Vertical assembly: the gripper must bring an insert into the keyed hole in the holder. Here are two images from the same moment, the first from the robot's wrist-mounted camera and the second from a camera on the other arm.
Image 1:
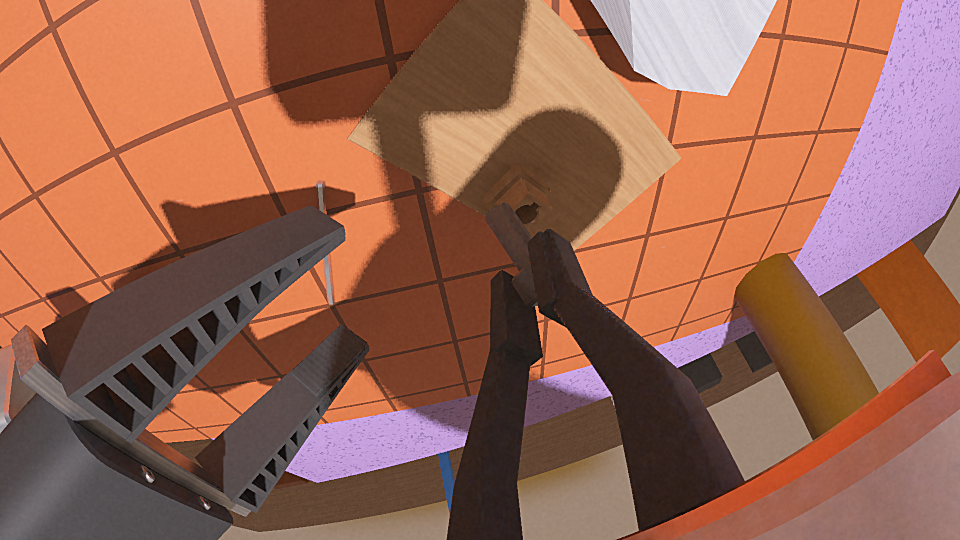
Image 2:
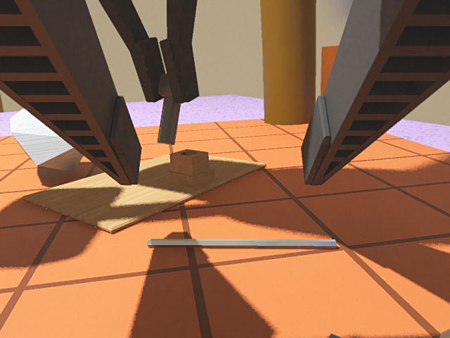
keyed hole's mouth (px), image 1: (525, 215)
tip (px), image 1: (495, 213)
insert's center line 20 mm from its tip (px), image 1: (528, 261)
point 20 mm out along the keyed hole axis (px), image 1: (543, 255)
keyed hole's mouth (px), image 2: (189, 152)
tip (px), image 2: (166, 143)
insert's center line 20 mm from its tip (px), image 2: (172, 102)
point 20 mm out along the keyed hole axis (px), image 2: (186, 114)
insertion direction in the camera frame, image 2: [0.04, 0.96, 0.27]
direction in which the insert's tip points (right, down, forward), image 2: [-0.15, 0.99, -0.04]
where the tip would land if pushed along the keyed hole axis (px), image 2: (167, 160)
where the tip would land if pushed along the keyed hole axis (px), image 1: (489, 197)
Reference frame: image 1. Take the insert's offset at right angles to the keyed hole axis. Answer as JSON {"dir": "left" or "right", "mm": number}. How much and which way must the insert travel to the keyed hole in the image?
{"dir": "right", "mm": 9.1}
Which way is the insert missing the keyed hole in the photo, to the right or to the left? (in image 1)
It's missing it to the left.
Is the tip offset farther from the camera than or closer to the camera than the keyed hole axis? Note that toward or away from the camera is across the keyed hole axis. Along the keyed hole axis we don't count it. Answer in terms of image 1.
closer
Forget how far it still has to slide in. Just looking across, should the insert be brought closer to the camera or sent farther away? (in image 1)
farther away
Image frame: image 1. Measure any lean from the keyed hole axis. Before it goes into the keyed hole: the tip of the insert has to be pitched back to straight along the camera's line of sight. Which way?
Away from the lens
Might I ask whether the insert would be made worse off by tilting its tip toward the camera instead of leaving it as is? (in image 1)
Yes
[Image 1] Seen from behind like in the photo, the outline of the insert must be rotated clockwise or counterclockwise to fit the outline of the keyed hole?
clockwise
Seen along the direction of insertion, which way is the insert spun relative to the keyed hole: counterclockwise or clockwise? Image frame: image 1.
It's spun counterclockwise.
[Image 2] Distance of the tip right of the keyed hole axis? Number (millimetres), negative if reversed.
-10.7
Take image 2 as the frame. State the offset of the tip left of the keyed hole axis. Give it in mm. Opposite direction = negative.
10.7
